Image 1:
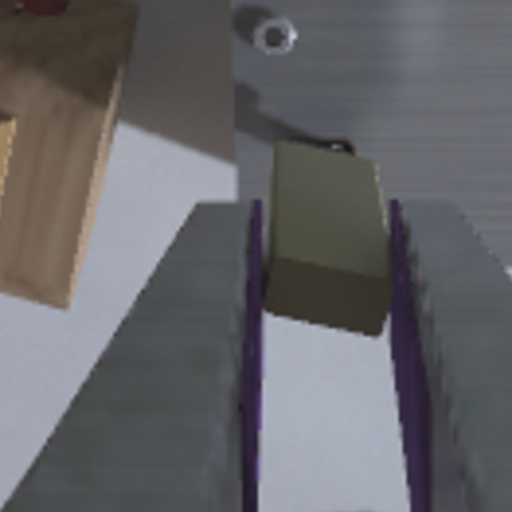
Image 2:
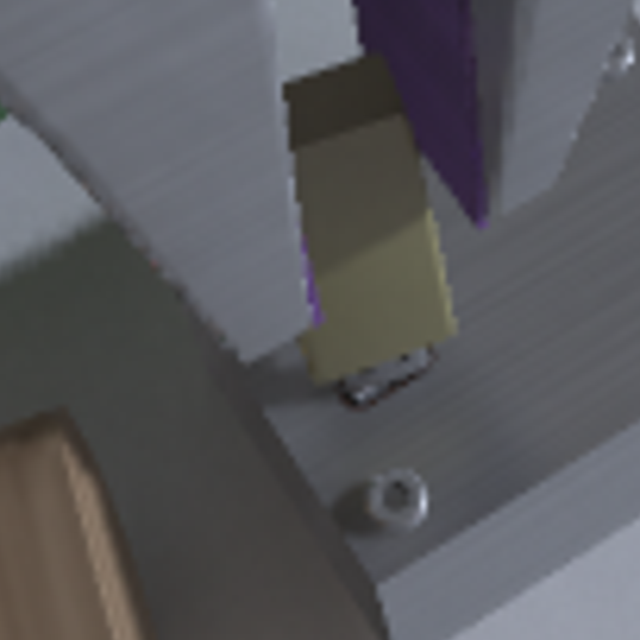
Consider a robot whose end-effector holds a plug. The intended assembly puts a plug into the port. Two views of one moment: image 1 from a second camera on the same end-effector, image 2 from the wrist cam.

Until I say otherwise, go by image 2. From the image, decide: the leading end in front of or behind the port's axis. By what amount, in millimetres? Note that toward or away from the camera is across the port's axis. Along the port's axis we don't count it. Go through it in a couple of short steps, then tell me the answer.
Image 2: leading end at [386, 371], port at [386, 373]
Image 1: leading end at [319, 153], port at [318, 152]
Let g be the gap along the axis, d the offset away from image 2's camera, and s the offset to the right in image 2
s ≈ 0.0 mm
In image 2 it looks 0.1 mm out along the axis: 0.42 g + 0.91 d = 0.1
In image 1 it looks 0.1 mm out along the axis: 0.45 g - 0.82 d + 0.34 s = 0.1
Solving: g = 0.2 mm, d = 0.0 mm
Final answer: 0.0 mm
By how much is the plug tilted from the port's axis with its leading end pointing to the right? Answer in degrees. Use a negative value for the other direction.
+2
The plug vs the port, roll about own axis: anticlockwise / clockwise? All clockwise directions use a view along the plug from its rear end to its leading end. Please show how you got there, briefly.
Across its leading end, its midline runs from [344, 387] to [428, 356]
Matched to the port, that would run from [348, 394] to [424, 349]
So it's rolled about 12° clockwise
Final answer: Clockwise
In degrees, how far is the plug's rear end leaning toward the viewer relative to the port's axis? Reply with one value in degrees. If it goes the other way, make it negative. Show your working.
If it were straight, the plug would be seen about 25° from end-on
It's seen about 31° from end-on
Its rear end leans 31 - 25 = 6° away from the viewer, so its leading end points toward the viewer
Final answer: -6
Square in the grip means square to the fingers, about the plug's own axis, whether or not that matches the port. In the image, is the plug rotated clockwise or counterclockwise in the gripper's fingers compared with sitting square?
clockwise
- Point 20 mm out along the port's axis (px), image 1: [322, 231]
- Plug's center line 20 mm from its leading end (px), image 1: [323, 215]
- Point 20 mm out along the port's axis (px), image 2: [366, 273]
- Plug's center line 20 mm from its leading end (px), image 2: [353, 252]
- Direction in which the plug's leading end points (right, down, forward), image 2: [0.04, 0.53, 0.85]
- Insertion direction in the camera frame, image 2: [-0.01, 0.45, 0.89]
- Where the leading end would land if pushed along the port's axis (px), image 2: [386, 373]
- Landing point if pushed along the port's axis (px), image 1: [319, 152]
